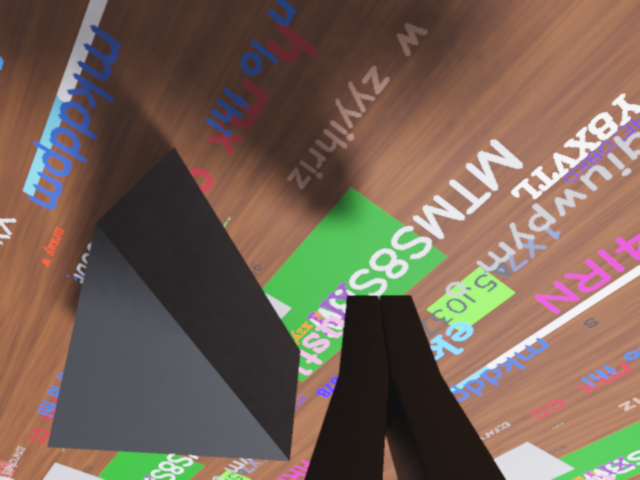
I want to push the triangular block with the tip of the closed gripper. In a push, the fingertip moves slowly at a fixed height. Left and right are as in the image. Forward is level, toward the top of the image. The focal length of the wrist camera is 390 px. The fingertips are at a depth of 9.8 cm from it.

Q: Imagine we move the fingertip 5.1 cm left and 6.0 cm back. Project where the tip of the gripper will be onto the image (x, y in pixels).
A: (211, 449)

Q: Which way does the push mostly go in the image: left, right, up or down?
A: left

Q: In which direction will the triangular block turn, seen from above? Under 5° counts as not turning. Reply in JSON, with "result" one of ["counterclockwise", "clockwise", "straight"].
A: {"result": "clockwise"}

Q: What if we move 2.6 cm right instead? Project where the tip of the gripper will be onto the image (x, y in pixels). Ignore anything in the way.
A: (479, 327)

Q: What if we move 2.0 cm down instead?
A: (371, 276)

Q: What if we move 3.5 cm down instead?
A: (366, 248)

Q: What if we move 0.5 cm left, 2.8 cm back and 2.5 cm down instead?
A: (348, 329)

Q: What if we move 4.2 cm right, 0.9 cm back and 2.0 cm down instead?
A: (507, 301)
